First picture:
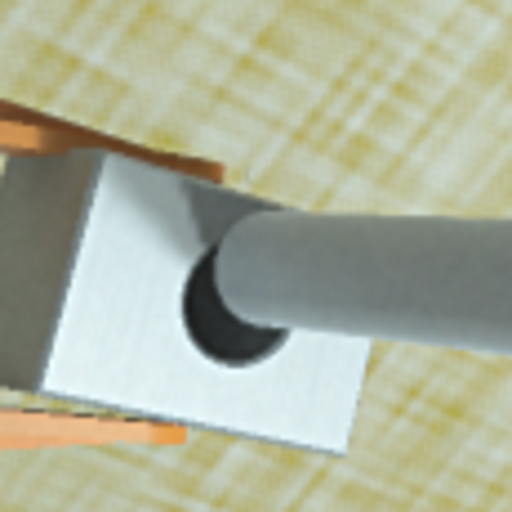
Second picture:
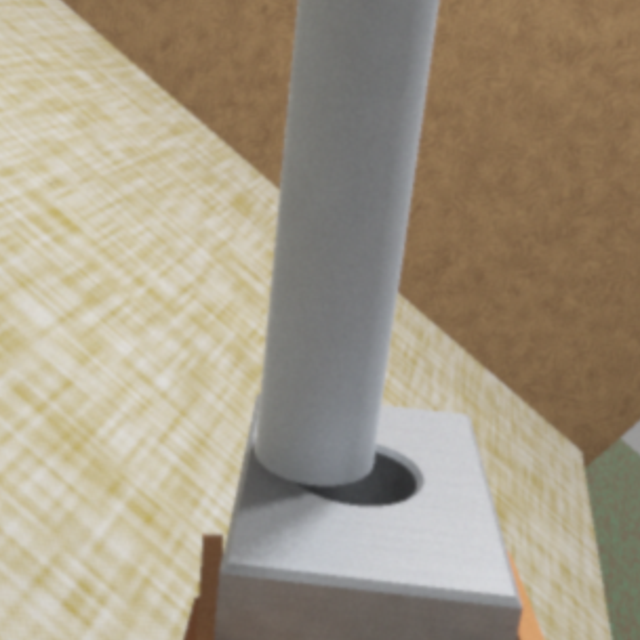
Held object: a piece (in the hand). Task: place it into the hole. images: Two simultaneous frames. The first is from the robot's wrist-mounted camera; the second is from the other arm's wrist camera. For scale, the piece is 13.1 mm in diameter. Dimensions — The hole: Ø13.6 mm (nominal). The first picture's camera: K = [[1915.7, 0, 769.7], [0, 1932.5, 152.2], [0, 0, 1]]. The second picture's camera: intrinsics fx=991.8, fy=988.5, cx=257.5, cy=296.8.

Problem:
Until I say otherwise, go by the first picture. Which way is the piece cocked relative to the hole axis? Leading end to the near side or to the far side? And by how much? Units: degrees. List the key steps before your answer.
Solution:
Leading end at (268, 268)
30 mm back along its center line: (404, 278)
If it were straight, that would be at (409, 277)
The difference has a component of 4.3 px to the near side
At about 8.25 px/mm, that's 4.3 / 8.25 = 0.5 mm
Its back end leans asin(0.5 / 30) = 1° that way, so its leading end points to the far side
Answer: 1° to the far side

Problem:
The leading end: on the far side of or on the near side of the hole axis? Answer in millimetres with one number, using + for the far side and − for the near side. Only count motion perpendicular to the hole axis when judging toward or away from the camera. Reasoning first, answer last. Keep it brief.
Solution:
The first picture: leading end at (268, 268), hole at (241, 302)
The second picture: leading end at (314, 454), hole at (354, 470)
Let g be the gap along the axis, d the offset away from the first picture's camera, and s the offset downward in the first picture
s ≈ -4.1 mm
In the first picture it looks 2.6 mm out along the axis: 0.46 g + 0.89 d + 0.02 s = 2.6
In the second picture it looks 1.1 mm out along the axis: 0.88 g + 0.46 d + 0.11 s = 1.1
Solving: g = 0.3 mm, d = 2.9 mm
Answer: +2.9

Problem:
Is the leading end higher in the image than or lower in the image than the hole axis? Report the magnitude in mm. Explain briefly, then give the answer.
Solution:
Leading end at (268, 268), hole at (241, 302)
Gap along the axis ≈ 0.3 mm
Pushed straight in, it lands at (267, 268)
Its miss has a component of 36.1 px toward the top of the picture
Scale that way ≈ 8.79 px/mm
Offset = 36.1 / 8.79 = 4.1 mm
Answer: 4.1 mm higher
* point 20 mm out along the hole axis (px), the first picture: (330, 310)
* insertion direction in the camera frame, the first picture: [-0.68, 0.01, 0.73]
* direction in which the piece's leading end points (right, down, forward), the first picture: [-0.67, 0.01, 0.74]
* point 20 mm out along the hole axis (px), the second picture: (376, 296)
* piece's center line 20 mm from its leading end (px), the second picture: (334, 284)
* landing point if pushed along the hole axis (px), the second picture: (313, 456)

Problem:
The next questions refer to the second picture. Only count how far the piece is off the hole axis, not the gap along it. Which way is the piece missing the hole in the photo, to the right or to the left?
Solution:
It's missing it to the left.
